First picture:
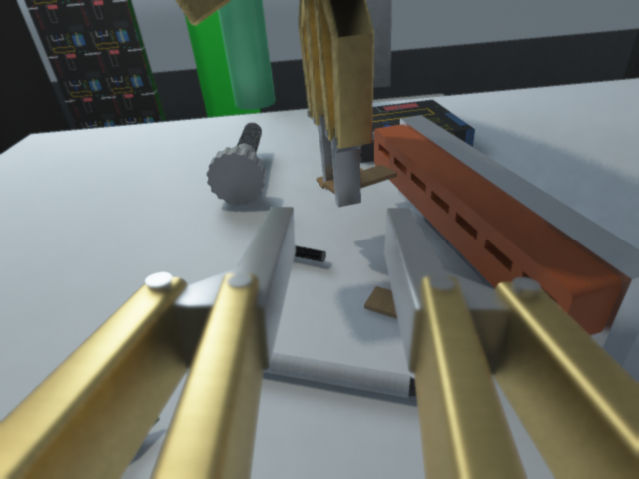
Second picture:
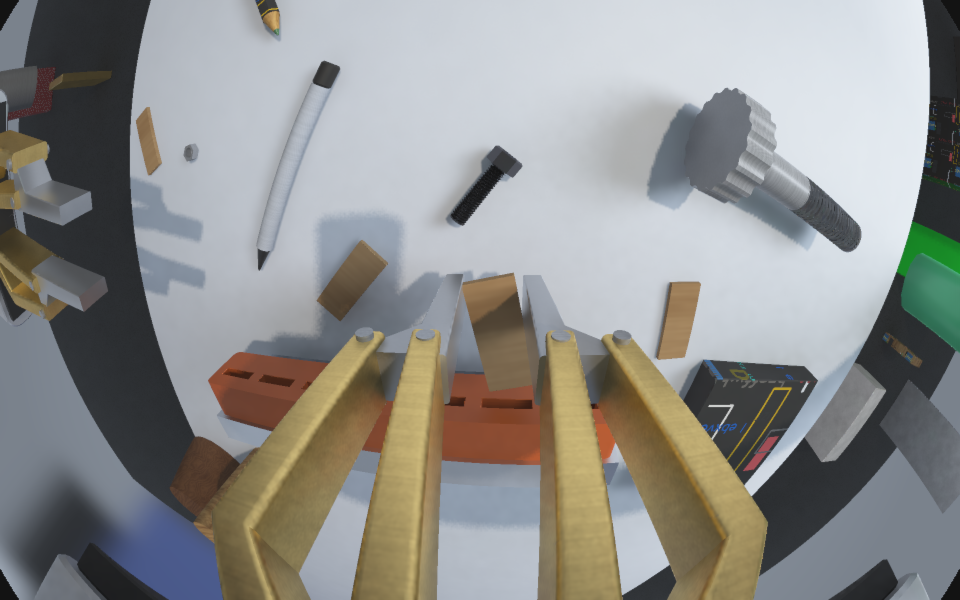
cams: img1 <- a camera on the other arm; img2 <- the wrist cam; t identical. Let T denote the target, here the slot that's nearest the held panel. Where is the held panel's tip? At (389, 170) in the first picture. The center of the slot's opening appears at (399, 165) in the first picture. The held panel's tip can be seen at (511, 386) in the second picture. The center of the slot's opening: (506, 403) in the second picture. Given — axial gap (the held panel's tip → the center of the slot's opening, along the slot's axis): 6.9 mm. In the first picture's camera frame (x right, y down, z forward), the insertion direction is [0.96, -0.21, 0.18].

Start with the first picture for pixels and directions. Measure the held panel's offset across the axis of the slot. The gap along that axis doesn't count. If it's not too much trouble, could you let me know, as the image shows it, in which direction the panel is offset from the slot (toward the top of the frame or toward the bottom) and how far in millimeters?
Toward the bottom of the frame, 1.8 mm
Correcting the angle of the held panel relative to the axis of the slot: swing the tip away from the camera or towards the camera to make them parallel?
Towards
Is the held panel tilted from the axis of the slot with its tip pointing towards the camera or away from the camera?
Away
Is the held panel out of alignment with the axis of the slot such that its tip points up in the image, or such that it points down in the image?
Up
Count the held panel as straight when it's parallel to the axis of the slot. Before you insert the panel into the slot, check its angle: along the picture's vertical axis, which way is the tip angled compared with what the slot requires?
Up
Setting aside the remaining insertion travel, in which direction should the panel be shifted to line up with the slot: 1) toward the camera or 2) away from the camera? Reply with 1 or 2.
1
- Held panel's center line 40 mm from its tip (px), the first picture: (338, 186)
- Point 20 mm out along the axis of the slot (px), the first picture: (372, 170)
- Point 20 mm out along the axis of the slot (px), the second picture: (508, 363)
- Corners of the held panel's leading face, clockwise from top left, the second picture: (489, 387), (533, 380), (534, 384), (489, 392)
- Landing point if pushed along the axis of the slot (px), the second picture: (511, 398)
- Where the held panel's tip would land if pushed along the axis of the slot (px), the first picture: (398, 168)
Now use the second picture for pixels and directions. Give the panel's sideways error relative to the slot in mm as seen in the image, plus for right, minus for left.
+1.6 mm
